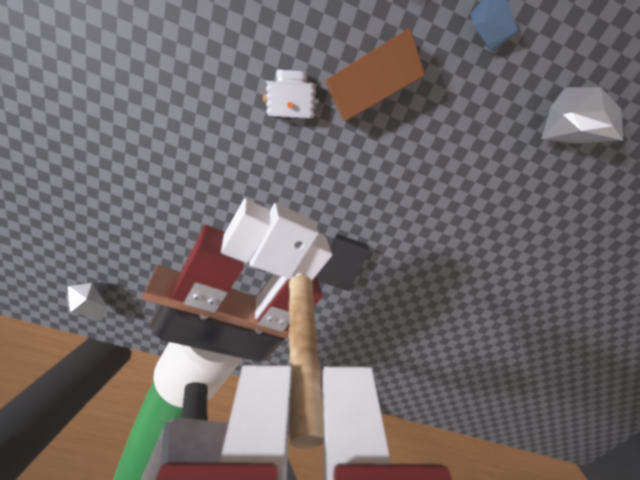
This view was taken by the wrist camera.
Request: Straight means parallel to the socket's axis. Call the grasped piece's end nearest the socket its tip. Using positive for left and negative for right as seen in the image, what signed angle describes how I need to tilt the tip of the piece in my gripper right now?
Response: 8°
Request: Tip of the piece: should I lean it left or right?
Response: Left.
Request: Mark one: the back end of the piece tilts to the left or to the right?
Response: left
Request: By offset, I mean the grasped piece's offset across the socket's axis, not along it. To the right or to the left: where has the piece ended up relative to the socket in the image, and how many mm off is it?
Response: To the left, 3.1 mm
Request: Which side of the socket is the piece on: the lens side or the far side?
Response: the far side
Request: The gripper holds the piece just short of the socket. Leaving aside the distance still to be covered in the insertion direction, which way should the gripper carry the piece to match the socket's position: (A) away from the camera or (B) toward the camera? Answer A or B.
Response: B
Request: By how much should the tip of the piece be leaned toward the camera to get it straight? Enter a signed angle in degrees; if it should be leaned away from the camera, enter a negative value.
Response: -3°
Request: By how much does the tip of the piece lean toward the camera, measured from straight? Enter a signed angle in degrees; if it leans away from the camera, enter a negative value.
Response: 3°
